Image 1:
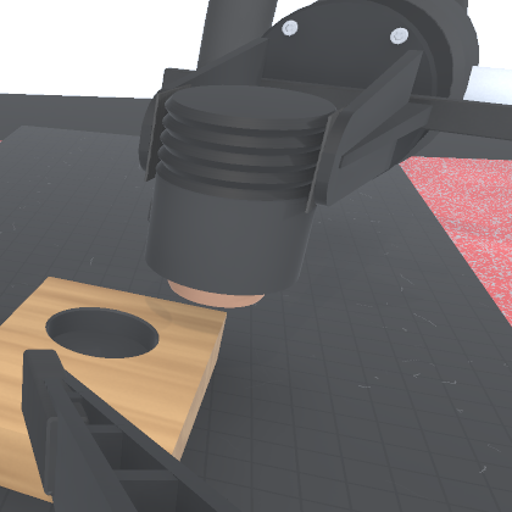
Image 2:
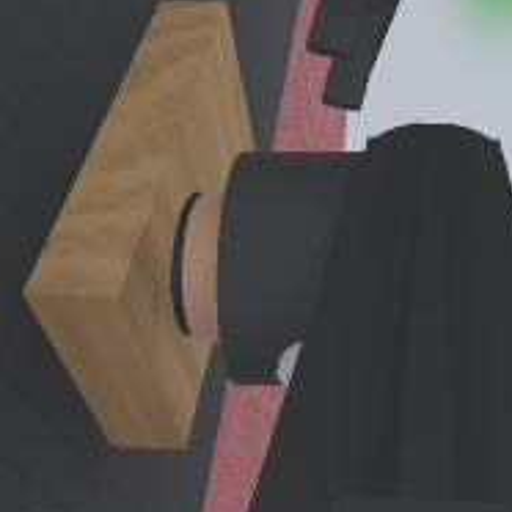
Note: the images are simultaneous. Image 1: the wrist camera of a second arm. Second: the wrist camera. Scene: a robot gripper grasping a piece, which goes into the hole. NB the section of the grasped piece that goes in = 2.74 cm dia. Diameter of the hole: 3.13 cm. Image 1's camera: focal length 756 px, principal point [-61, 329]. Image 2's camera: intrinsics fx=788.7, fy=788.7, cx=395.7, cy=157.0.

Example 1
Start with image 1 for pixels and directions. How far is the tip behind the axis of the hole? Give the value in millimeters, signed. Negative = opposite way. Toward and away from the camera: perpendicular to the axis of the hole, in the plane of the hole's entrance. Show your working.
Image 1: tip at [215, 287], hole at [101, 331]
Image 2: tip at [202, 266], hole at [194, 262]
Let g be the gap along the axis, d the offset away from image 1's camera, and s the offset to the right in image 1
s ≈ 29.4 mm
In image 1 it looks 16.9 mm out along the axis: 0.9 g + 0.44 d - 0.03 s = 16.9
In image 2 it looks 0.6 mm across the axis (down is positive): 0.88 d - 0.48 s = 0.6
Solving: g = 11.6 mm, d = 16.7 mm
=> 16.7
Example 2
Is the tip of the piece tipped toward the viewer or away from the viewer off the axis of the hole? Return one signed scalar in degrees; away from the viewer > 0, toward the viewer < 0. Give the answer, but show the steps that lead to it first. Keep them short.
If it were straight, the piece would be seen about 68° from end-on
It's seen about 66° from end-on
Its tail end leans 68 - 66 = 2° toward the viewer, so its tip points away from the viewer
=> 2
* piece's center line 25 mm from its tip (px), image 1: [230, 205]
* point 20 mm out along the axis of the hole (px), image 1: [109, 267]
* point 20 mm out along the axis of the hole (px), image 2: [282, 265]
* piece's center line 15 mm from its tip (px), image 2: [283, 266]
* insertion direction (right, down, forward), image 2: [-1.00, -0.03, 0.05]
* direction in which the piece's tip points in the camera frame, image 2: [-1.00, 0.00, 0.02]
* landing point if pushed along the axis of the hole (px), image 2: [140, 264]
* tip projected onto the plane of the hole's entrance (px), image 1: [208, 322]
